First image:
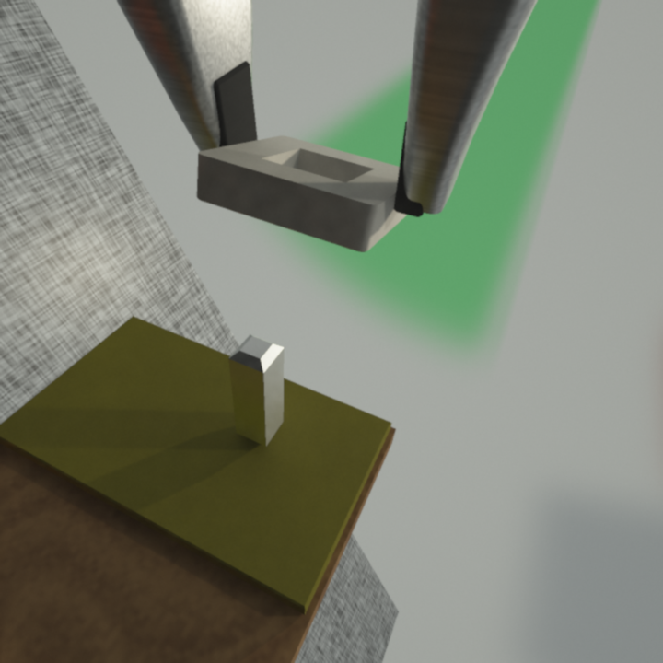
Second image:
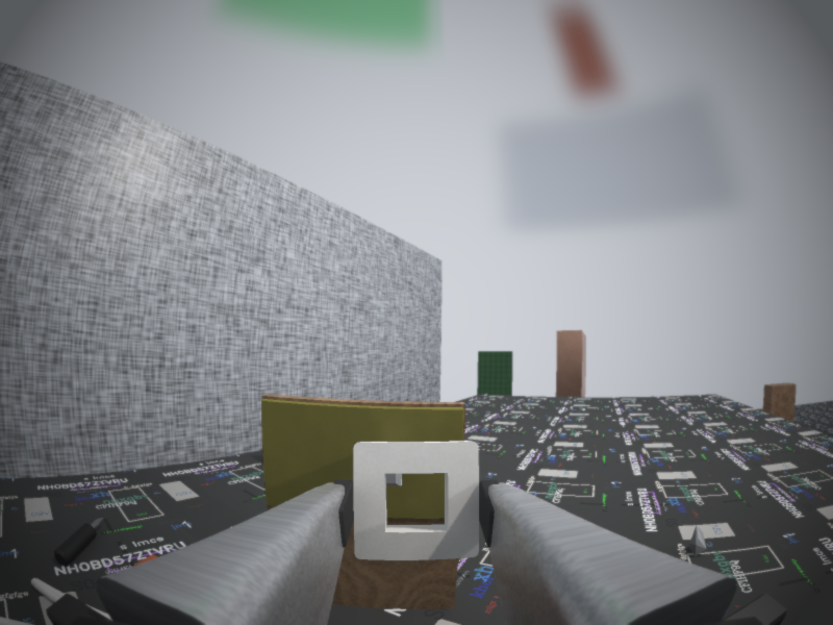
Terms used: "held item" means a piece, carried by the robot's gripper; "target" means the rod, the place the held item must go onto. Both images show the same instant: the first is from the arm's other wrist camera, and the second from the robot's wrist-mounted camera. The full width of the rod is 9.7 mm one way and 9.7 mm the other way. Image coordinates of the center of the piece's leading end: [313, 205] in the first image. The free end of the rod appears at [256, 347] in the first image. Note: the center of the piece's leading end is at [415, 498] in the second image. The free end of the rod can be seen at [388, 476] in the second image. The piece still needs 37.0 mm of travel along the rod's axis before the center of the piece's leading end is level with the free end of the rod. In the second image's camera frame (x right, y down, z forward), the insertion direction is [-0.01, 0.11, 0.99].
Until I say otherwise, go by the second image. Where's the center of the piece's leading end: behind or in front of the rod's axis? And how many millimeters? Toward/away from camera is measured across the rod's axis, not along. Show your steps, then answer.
The second image: leading end at [415, 498], rod at [388, 476]
The first image: leading end at [313, 205], rod at [256, 347]
Let g be the gap along the axis, d the offset away from the second image's camera, and s the offset to the right in the second image
s ≈ 9.3 mm
In the second image it looks 4.8 mm out along the axis: 0.35 g + 0.93 d - 0.09 s = 4.8
In the first image it looks 26.6 mm out along the axis: 0.71 g - 0.56 d - 0.43 s = 26.6
Solving: g = 36.9 mm, d = -7.8 mm
So: 7.8 mm in front
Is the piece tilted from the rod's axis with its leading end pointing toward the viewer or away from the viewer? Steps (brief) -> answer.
If it were straight, the piece would be seen about 23° from end-on
It's seen about 11° from end-on
Its back end leans 23 - 11 = 12° toward the viewer, so its leading end points away from the viewer
So: Away
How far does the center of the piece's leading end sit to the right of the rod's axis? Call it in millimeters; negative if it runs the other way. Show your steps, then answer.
Leading end at [415, 498], rod at [388, 476]
Gap along the axis ≈ 37.0 mm
Pushed straight on, it lands at [414, 459]
Its miss has a component of 24.9 px to the right
Scale that way ≈ 2.66 px/mm
Offset = 24.9 / 2.66 = 9.4 mm
So: 9.4
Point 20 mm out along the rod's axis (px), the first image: [253, 280]
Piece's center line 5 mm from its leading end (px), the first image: [318, 178]
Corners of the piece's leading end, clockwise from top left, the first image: [192, 198], [278, 170], [413, 210], [365, 254]
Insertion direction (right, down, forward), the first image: [-0.06, 0.73, 0.69]
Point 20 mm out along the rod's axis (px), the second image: [384, 496]
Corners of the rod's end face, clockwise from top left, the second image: [380, 469], [395, 469], [395, 483], [380, 482]
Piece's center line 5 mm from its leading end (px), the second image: [416, 501]
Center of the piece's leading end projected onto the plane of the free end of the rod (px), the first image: [306, 343]
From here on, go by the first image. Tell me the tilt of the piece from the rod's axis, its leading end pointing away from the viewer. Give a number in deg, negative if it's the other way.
-11
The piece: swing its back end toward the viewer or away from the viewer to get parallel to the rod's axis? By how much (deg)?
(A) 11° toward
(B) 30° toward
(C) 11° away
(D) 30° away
A
